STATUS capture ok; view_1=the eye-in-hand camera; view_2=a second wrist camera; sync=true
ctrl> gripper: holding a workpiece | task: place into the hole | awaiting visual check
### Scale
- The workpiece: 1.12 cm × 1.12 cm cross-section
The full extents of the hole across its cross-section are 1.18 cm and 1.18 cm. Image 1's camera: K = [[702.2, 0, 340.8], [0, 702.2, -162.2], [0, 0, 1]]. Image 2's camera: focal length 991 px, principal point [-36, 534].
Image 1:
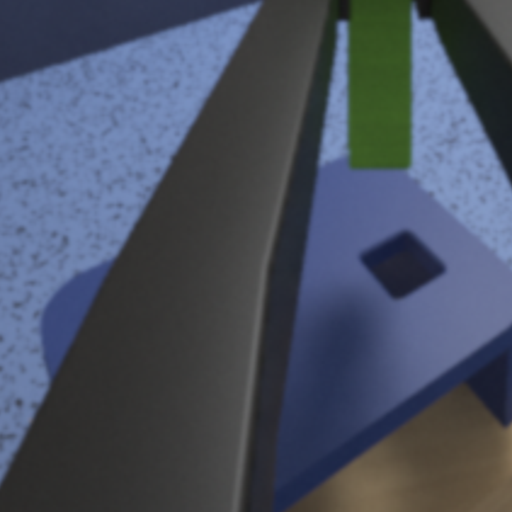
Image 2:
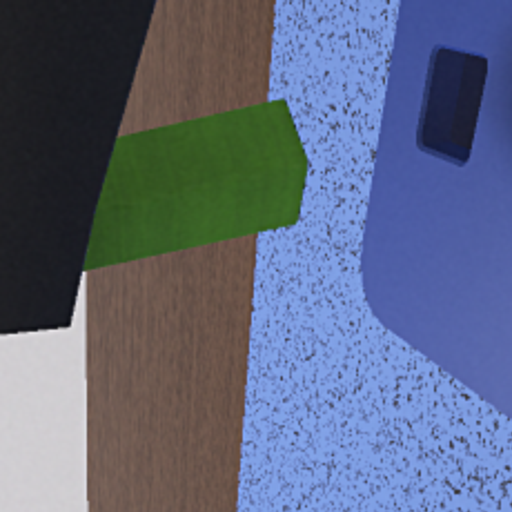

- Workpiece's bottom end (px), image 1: [378, 155]
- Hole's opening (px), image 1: [401, 262]
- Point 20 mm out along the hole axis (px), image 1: [402, 168]
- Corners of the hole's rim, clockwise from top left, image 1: [357, 255], [407, 229], [447, 269], [396, 300]
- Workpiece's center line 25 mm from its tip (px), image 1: [378, 19]
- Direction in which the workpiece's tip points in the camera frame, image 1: [0.00, 1.00, 0.02]
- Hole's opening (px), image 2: [449, 104]
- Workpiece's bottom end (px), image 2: [291, 162]
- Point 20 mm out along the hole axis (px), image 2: [294, 119]
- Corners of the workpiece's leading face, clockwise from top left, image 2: [284, 94], [310, 162], [298, 227], [274, 161]
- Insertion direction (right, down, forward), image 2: [0.99, -0.13, 0.08]
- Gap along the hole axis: 21 mm
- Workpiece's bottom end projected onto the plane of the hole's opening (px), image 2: [451, 146]
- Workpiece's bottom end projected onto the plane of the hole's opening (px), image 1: [378, 251]

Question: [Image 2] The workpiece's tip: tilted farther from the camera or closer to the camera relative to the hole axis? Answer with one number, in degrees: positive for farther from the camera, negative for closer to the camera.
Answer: -9

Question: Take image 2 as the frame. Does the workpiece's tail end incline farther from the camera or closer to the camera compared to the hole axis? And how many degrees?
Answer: Farther, 9 degrees

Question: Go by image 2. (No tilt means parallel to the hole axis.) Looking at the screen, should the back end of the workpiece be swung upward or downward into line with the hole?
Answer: upward

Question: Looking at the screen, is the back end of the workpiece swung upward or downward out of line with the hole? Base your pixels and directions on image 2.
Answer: downward

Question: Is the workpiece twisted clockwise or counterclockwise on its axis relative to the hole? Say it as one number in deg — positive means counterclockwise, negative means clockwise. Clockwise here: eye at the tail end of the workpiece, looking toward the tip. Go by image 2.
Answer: -32

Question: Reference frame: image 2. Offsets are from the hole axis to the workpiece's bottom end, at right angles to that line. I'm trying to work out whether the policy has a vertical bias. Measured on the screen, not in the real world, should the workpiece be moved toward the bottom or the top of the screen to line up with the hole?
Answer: Top

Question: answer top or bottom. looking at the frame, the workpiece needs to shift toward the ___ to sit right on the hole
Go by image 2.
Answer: top

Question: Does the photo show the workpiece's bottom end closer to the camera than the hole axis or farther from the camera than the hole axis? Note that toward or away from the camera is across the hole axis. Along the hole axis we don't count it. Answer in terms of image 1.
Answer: Farther

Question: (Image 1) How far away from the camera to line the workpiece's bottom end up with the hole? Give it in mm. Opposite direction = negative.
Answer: -2
